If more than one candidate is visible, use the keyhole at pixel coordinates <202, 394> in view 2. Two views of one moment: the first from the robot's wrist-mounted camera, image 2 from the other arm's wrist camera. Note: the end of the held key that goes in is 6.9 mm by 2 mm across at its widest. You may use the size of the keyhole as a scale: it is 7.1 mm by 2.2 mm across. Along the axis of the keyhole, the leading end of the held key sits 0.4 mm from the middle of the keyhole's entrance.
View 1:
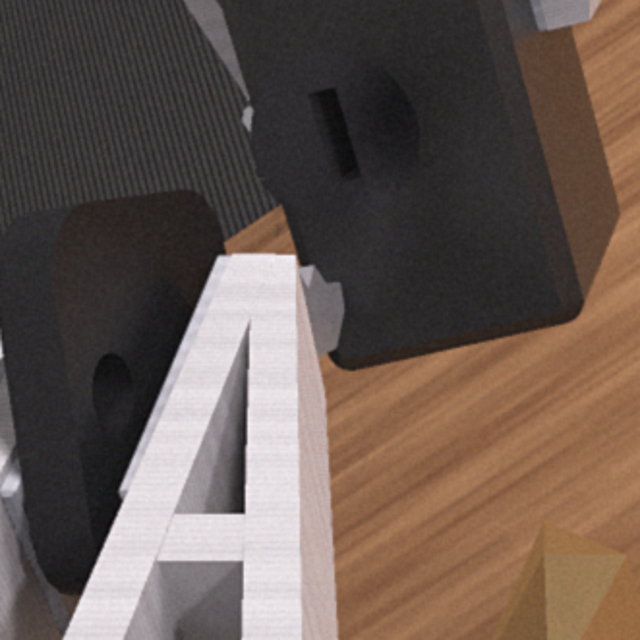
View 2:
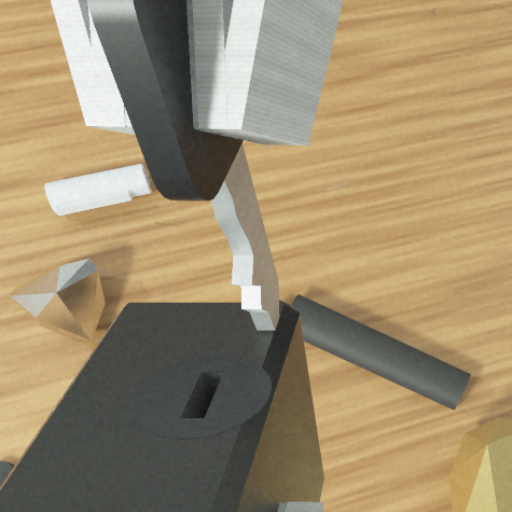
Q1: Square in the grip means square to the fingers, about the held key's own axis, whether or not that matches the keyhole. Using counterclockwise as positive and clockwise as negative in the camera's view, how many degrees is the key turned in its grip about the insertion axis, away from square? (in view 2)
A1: +10°

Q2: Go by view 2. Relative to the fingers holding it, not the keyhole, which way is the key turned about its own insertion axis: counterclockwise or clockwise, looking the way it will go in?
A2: Counterclockwise

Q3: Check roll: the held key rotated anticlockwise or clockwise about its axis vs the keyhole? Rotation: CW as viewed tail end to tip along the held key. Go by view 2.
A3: clockwise

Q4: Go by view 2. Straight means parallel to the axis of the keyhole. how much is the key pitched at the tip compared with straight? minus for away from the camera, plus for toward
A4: -10°

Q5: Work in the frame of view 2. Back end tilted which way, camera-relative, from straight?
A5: Toward the camera.

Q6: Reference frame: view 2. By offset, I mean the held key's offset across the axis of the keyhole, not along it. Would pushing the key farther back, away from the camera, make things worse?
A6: Yes

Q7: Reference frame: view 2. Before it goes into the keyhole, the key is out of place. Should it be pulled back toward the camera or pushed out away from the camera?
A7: Pulled back

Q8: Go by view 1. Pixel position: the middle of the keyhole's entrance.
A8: [335, 135]

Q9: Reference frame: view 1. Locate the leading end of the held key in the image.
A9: [329, 298]

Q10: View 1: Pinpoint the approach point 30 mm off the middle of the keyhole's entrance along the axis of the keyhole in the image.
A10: [157, 252]

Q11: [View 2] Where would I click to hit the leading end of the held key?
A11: [268, 323]

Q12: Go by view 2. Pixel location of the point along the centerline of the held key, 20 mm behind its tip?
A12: [219, 158]

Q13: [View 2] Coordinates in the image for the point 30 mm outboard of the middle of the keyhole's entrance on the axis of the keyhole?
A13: [115, 64]

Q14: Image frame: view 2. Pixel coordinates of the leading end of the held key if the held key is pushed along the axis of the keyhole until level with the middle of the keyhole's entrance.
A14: [268, 326]

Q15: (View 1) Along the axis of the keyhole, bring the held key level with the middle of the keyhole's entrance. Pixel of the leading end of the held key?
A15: [331, 296]
